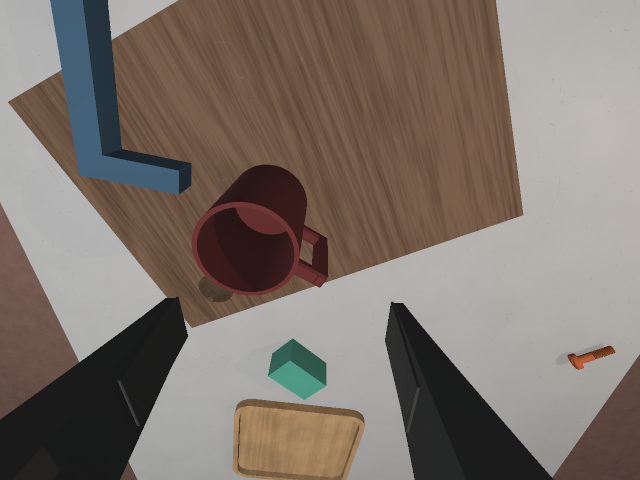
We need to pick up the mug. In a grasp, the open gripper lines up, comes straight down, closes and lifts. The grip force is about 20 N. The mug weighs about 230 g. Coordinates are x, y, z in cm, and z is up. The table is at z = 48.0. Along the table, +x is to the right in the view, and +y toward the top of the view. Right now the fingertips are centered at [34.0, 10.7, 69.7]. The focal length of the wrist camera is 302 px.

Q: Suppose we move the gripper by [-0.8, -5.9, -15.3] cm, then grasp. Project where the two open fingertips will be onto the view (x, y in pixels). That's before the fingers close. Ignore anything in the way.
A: [266, 245] and [337, 246]

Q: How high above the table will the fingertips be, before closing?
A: 6.4 cm

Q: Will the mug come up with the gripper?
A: Yes

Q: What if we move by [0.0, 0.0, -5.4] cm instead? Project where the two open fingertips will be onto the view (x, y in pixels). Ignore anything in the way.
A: [233, 234] and [365, 237]

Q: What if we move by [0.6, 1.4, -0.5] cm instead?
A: [201, 265] and [410, 269]

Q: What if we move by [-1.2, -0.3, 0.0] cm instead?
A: [146, 323] and [347, 328]

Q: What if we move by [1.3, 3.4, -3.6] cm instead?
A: [245, 168] and [418, 171]

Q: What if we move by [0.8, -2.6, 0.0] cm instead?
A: [225, 378] and [405, 382]

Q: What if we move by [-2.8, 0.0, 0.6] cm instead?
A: [70, 331] and [286, 336]

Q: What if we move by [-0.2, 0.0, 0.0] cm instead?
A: [177, 316] and [381, 321]

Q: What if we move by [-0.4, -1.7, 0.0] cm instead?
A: [181, 358] and [368, 362]
